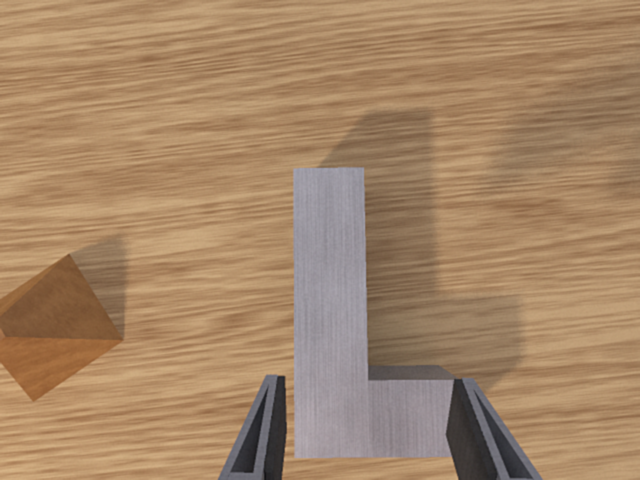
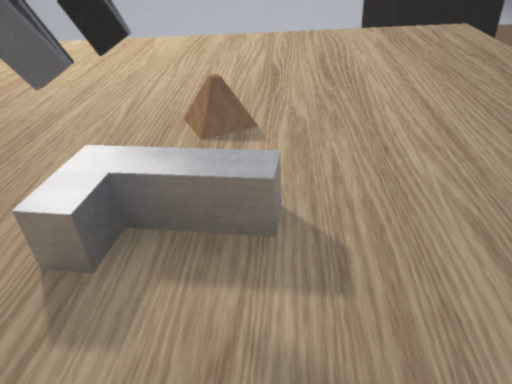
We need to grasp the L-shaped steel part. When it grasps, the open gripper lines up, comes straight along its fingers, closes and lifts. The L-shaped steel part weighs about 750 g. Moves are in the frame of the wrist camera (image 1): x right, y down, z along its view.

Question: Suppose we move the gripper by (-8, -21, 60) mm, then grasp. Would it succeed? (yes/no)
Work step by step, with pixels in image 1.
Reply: Open fingertips: (276, 289) and (381, 290)
Their height above the table: 21 mm
Way in: clear.
The fingers overlap it by 16 mm from their tips.
Width at the pads: 24 mm
Once gripped, the pads press on it head-on.
Weight: about 750 g
Center of mass: (348, 330)
The pads can hold that.
Answer: yes

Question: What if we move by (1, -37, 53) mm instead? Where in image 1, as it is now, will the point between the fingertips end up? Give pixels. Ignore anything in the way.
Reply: (356, 243)

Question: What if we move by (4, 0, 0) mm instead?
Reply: (384, 406)

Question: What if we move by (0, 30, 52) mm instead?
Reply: (352, 438)

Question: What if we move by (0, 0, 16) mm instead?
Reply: (361, 384)

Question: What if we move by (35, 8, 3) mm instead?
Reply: (513, 434)

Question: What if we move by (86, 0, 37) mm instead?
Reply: (631, 363)
